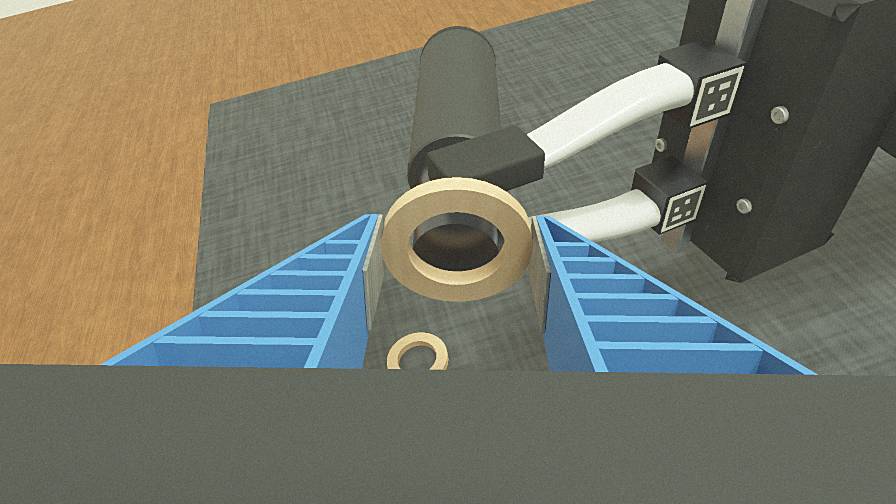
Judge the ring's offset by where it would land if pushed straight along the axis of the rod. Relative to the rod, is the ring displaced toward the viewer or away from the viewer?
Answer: Toward the viewer

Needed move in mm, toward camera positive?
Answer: -11.4 mm

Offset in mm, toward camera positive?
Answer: 11.4 mm
